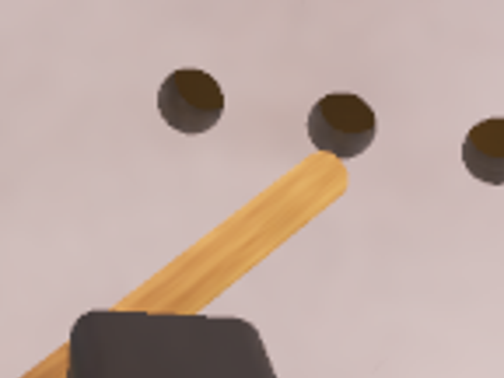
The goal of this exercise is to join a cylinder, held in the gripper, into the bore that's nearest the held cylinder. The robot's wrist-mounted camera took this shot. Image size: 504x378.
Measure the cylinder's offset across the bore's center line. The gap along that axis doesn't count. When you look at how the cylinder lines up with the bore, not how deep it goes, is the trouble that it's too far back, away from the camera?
Yes

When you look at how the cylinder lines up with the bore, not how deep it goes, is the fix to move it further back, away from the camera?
No

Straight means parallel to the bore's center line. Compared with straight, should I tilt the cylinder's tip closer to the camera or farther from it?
Farther from the camera.

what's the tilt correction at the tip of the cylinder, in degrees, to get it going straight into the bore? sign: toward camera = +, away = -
-14.9°

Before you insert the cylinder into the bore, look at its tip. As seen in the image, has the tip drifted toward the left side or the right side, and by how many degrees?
The right side, 17.2 degrees

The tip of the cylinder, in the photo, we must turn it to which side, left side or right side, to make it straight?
left

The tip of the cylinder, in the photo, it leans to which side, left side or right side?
right
